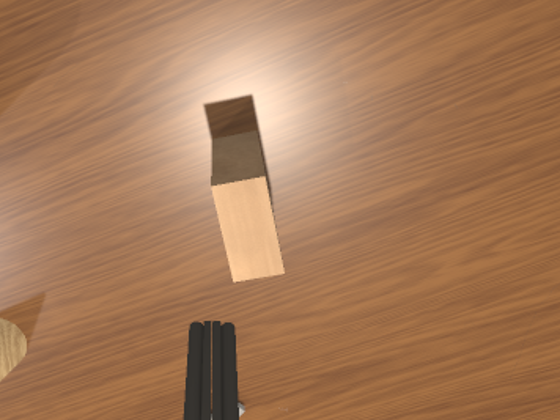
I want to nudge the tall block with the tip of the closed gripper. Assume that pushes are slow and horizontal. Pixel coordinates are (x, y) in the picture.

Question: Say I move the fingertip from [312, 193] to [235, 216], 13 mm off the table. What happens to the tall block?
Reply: It slides, and turns clockwise by about 45° (seen from above).
